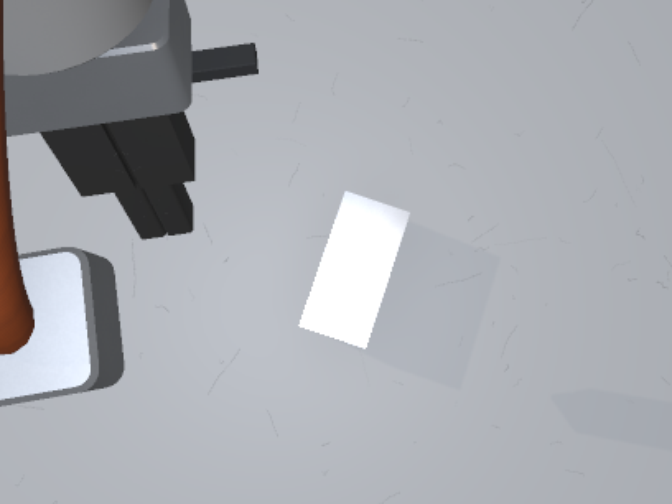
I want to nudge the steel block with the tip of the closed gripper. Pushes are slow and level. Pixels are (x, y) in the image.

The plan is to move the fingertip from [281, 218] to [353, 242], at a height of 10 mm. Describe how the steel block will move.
It slides, and turns clockwise by about 30° (seen from above).
